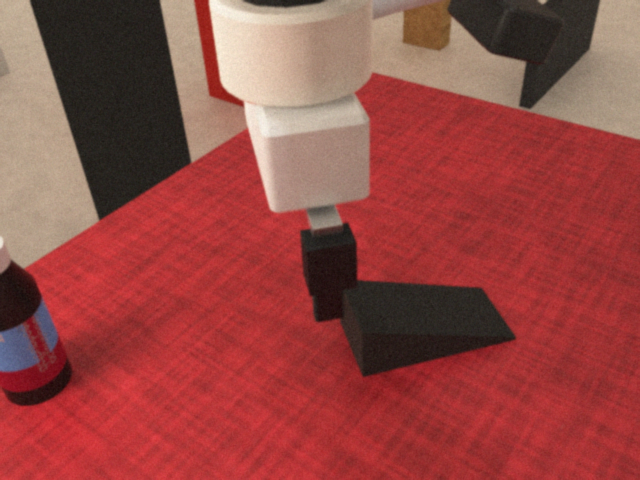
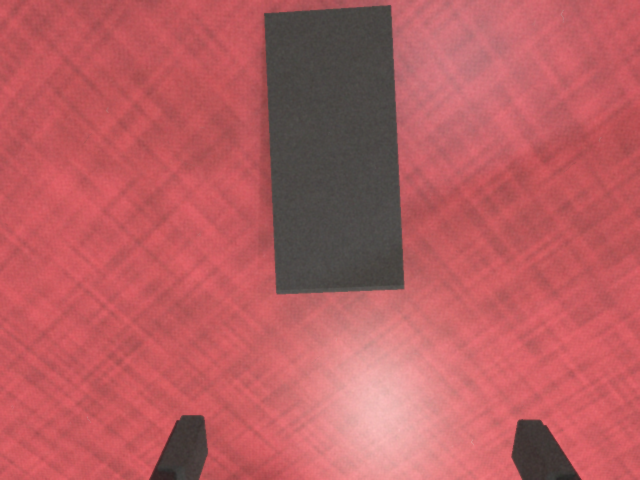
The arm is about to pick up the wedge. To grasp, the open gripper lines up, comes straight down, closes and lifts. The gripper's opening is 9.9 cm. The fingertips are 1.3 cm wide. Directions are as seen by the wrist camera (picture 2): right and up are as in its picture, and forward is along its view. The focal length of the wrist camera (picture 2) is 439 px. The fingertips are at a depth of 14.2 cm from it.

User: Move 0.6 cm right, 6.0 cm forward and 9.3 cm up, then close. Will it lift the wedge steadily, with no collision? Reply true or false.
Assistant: true

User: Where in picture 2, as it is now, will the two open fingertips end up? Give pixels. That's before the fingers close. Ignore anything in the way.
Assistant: [253, 176] and [468, 176]

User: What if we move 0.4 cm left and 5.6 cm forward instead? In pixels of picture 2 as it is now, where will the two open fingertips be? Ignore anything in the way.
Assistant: [229, 379] and [449, 382]

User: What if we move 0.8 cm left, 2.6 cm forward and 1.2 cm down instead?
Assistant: [202, 435] and [461, 438]

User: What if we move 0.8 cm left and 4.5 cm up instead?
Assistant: [180, 295] and [487, 297]
